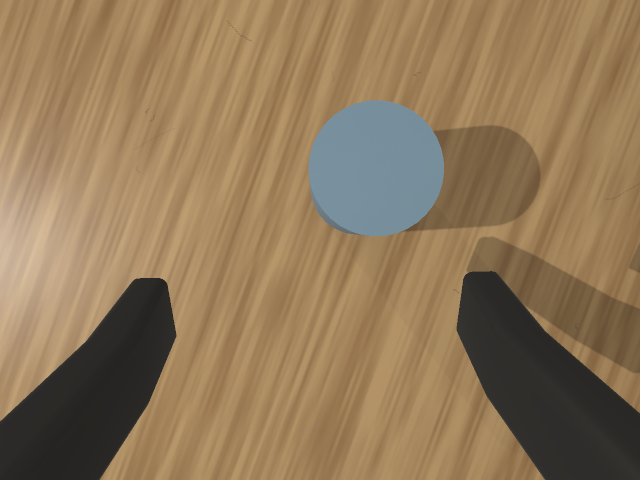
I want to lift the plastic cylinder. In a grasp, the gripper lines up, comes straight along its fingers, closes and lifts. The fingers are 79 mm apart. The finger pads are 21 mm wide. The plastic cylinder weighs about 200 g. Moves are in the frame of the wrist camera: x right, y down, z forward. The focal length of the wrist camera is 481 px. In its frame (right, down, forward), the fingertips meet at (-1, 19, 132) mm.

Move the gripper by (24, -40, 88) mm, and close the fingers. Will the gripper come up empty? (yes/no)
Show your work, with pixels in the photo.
Open fingertips: (284, 194) and (456, 190)
Their height above the table: 68 mm
Way in: clear.
The fingers overlap it by 25 mm from their tips.
Width at the pads: 56 mm
Once gripped, the pads press on it head-on.
Weight: about 200 g
Center of mass: (365, 179)
The pads can hold that.
Answer: no

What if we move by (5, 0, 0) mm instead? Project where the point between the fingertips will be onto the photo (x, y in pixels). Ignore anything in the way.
(336, 307)

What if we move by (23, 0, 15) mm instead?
(393, 301)

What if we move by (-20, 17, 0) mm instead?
(241, 370)

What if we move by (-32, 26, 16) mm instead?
(214, 384)

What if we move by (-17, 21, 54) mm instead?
(273, 341)

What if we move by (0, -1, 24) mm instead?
(316, 294)

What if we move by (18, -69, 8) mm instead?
(379, 68)

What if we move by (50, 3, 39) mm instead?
(457, 300)
